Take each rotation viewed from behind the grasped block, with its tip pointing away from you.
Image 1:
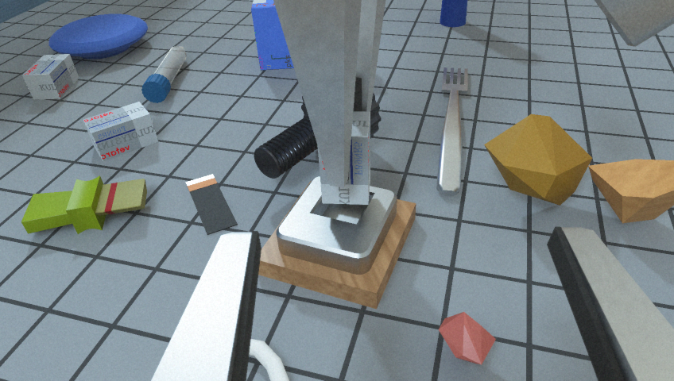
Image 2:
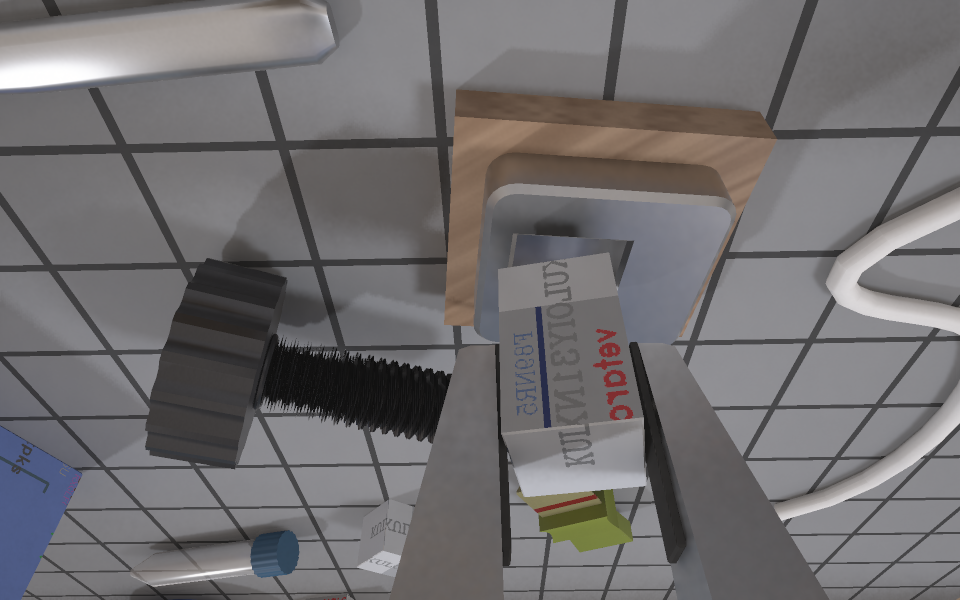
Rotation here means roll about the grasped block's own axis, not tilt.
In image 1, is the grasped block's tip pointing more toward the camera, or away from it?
away
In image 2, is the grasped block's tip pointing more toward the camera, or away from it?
away
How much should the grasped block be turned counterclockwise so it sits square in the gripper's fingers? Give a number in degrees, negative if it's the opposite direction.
-11
